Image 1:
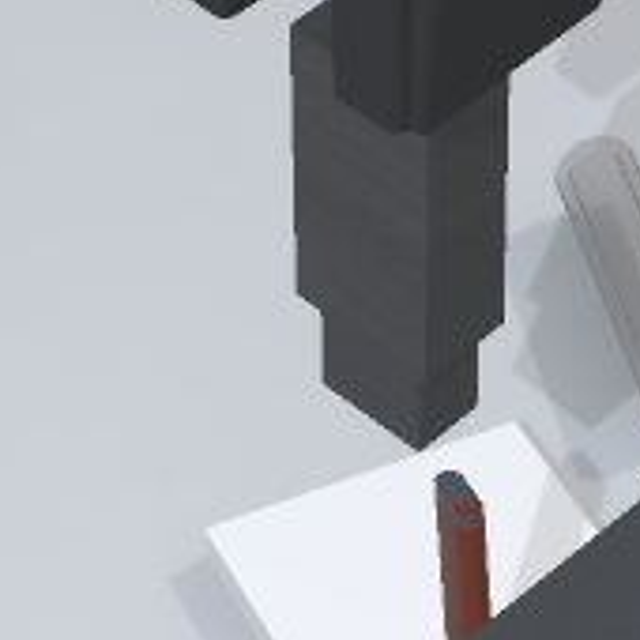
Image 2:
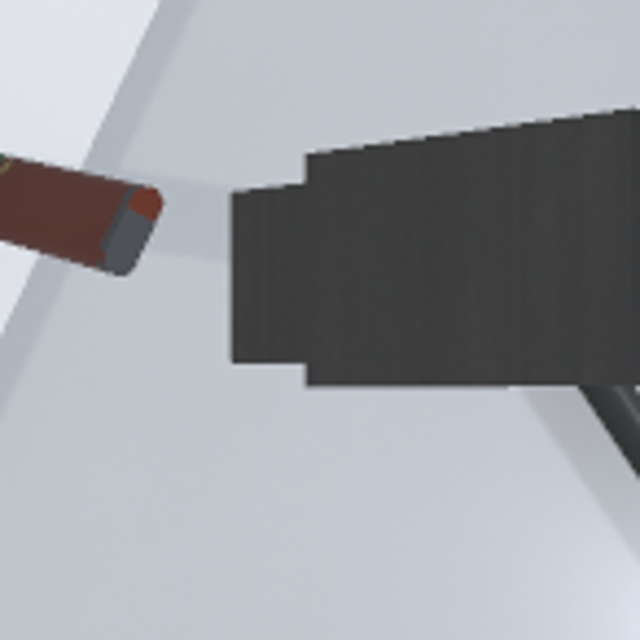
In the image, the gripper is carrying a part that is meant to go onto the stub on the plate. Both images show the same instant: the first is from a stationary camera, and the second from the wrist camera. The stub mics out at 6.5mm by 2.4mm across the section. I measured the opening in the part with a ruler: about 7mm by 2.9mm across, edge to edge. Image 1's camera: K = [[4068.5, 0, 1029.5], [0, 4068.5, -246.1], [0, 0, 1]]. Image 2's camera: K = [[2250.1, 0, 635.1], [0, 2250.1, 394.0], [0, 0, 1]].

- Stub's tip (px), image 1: (458, 493)
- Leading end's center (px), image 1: (399, 395)
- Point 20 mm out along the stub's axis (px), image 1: (444, 297)
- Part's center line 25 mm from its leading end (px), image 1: (399, 174)
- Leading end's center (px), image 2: (272, 279)
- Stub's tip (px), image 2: (134, 231)
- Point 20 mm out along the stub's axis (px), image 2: (275, 267)
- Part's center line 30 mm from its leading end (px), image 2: (578, 258)
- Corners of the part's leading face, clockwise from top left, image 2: (226, 190), (317, 197), (317, 364), (226, 363)
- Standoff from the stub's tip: 12.1 mm
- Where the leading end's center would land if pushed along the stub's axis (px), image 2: (188, 256)
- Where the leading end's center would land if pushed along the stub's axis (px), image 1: (409, 512)
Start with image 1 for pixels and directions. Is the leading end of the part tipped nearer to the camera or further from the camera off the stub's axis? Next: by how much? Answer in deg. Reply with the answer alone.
Further, 10 degrees
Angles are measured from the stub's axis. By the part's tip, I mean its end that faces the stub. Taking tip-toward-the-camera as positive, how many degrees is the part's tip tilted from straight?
-10 degrees
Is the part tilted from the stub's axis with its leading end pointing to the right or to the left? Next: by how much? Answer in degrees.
Left, 3 degrees
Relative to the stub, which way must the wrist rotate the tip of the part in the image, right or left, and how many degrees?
Right, 3 degrees
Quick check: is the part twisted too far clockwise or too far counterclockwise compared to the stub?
counterclockwise
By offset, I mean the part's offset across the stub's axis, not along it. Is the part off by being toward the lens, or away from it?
Toward the lens, 1.7 mm.
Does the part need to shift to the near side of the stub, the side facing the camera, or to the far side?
far
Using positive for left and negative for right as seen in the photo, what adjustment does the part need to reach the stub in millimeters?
-4.1 mm
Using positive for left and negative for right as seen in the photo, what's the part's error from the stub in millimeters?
+4.1 mm
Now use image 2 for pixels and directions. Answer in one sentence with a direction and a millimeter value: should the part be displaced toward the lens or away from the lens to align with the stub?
It should be displaced 4.4 mm toward the lens.
